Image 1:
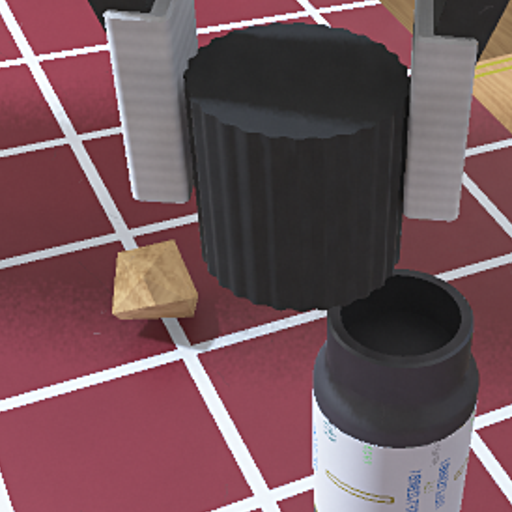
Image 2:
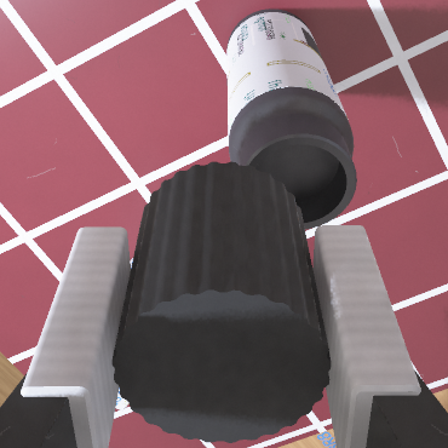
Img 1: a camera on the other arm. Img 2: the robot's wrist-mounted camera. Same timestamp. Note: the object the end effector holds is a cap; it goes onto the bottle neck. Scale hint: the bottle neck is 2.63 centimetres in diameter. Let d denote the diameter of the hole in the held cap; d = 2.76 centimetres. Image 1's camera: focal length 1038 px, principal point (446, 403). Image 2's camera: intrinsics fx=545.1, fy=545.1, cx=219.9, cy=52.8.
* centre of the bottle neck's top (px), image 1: (401, 314)
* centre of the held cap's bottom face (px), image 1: (302, 246)
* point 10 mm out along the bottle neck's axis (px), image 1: (404, 270)
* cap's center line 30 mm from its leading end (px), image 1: (299, 83)
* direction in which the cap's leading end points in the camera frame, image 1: [-0.09, 0.68, 0.72]
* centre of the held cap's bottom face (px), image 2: (222, 229)
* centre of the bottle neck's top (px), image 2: (298, 185)
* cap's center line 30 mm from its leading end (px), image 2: (221, 365)
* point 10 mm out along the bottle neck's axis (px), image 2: (305, 214)
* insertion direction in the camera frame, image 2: [0.00, -0.39, 0.92]
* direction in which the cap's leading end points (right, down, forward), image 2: [0.00, -0.39, 0.92]
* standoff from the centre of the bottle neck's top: 14 mm
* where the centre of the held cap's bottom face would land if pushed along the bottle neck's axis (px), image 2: (222, 187)
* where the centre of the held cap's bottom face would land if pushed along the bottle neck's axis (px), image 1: (303, 309)
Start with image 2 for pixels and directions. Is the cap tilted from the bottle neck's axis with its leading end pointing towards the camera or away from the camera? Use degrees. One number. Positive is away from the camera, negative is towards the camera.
0
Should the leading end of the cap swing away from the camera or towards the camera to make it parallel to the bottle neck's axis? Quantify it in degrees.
0°
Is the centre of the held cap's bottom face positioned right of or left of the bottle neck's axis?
left
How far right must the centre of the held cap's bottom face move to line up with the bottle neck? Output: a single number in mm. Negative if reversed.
17
